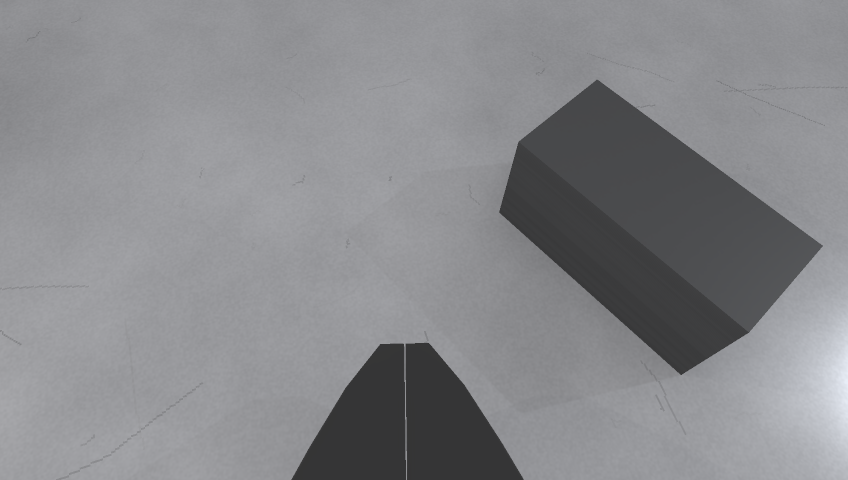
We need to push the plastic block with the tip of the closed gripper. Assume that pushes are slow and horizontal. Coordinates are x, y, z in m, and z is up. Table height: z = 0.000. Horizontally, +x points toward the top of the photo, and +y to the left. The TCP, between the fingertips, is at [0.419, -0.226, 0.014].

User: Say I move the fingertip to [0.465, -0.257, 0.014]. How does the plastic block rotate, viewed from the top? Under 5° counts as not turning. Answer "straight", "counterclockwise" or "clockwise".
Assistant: clockwise

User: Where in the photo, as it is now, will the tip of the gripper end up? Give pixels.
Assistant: [543, 176]

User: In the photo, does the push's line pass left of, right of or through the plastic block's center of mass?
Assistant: Left of it
